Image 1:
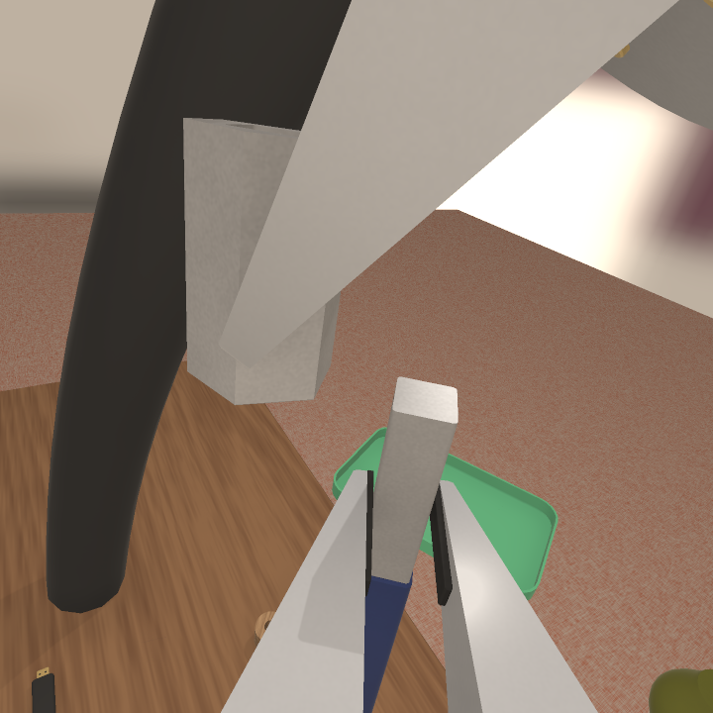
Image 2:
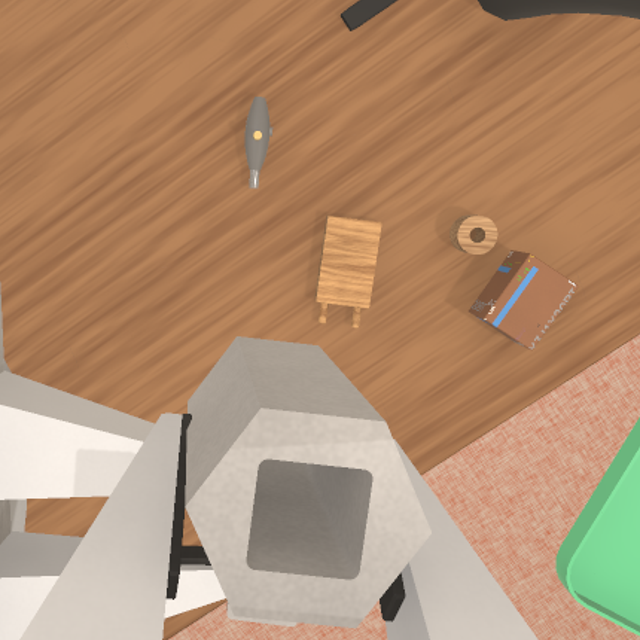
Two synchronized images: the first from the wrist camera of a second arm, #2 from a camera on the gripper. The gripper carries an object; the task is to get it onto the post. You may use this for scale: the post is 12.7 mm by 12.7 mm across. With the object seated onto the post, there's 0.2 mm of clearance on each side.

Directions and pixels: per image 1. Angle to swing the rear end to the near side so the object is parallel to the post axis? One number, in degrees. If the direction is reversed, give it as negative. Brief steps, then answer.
If it were straight, the object would be seen about 57° from end-on
It's seen about 61° from end-on
Its rear end leans 61 - 57 = 4° to the far side, so its leading end points to the near side
Answer: 4
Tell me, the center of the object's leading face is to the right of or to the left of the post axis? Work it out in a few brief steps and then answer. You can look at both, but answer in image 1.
Leading end at [262, 369], post at [426, 398]
Gap along the axis ≈ 1.0 mm
Pushed straight on, it lands at [262, 373]
Its miss has a component of 165.4 px left
Scale that way ≈ 4.99 px/mm
Offset = 165.4 / 4.99 = 33.1 mm
Answer: left
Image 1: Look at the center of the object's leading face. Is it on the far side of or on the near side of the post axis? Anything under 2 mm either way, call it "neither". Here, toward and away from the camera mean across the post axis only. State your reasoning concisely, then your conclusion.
Image 1: leading end at [262, 369], post at [426, 398]
Image 2: leading end at [268, 409], post at [265, 589]
Let g be the gap along the axis, d the offset away from image 1's camera, and s the offset to the right in image 1
s ≈ -33.1 mm
In image 1 it looks -2.6 mm out along the axis: 0.83 g + 0.54 d + 0.11 s = -2.6
In image 2 it looks 2.8 mm across the axis (right is positive): 1.0 d - 0.07 s = 2.8
Solving: g = 0.9 mm, d = 0.5 mm
Answer: neither
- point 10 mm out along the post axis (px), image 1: [437, 356]
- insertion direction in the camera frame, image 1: [-0.13, 0.85, 0.50]
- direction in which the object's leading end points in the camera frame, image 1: [-0.14, 0.88, 0.45]
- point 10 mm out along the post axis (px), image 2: [267, 621]
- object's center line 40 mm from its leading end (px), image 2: [304, 507]
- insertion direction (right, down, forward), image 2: [0.04, -0.08, 1.00]
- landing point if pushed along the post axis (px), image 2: [268, 408]
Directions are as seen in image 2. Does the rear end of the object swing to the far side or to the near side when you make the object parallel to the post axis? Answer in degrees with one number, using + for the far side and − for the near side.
-1
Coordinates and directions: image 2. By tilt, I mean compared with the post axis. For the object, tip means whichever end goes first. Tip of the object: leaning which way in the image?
Left
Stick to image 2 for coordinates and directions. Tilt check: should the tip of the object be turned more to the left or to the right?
right
